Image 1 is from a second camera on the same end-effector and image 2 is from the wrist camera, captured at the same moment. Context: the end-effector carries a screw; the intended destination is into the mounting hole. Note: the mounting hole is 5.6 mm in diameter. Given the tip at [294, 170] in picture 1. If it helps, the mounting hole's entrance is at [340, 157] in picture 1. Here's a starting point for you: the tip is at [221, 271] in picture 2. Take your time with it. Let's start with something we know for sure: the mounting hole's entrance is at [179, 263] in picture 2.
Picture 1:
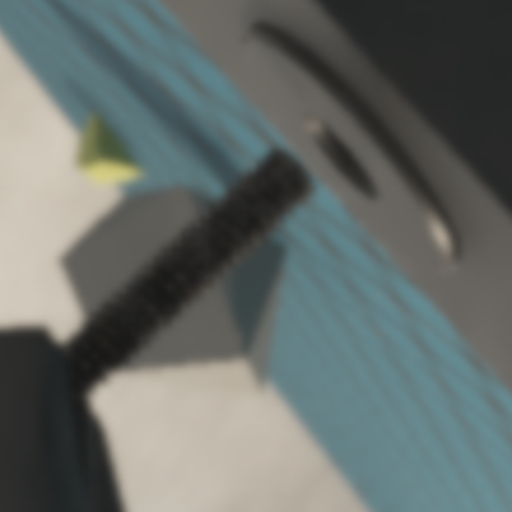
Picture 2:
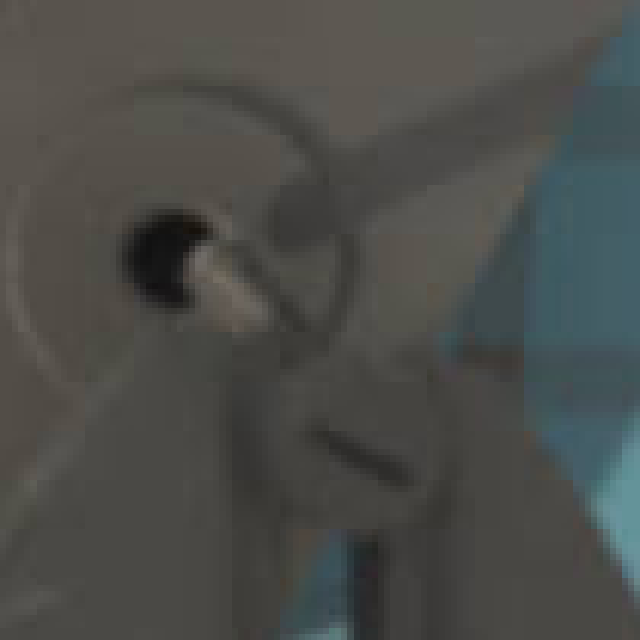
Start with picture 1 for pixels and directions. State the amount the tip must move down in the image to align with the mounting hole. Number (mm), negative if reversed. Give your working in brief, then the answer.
Tip at [294, 170], mounting hole at [340, 157]
Gap along the axis ≈ 2.9 mm
Pushed straight in, it lands at [331, 138]
Its miss has a component of 20.2 px up in the image
Scale that way ≈ 16.71 px/mm
Offset = 20.2 / 16.71 = 1.2 mm
Answer: +1.2
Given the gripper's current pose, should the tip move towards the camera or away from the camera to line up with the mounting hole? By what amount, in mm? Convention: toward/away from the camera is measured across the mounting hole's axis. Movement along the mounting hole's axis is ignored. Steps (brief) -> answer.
Tip at [294, 170], mounting hole at [340, 157]
Gap along the axis ≈ 2.9 mm
Pushed straight in, it lands at [331, 138]
Its miss has a component of 5.3 px towards the camera
Scale that way ≈ 3.45 px/mm
Offset = 5.3 / 3.45 = 1.5 mm
Answer: 1.5 mm away
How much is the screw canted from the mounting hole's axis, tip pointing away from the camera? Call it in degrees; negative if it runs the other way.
+7
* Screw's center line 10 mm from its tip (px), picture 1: [171, 282]
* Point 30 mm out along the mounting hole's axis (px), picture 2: [251, 395]
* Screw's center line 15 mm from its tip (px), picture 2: [286, 358]
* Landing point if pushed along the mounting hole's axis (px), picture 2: [215, 261]
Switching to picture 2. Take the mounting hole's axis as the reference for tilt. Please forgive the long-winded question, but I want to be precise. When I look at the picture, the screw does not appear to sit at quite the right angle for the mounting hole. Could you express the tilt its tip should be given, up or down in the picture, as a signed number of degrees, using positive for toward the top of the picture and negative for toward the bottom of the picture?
-6°
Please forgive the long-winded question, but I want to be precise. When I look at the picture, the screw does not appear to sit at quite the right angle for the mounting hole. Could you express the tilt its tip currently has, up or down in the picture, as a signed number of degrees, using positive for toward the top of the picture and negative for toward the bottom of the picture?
+6°
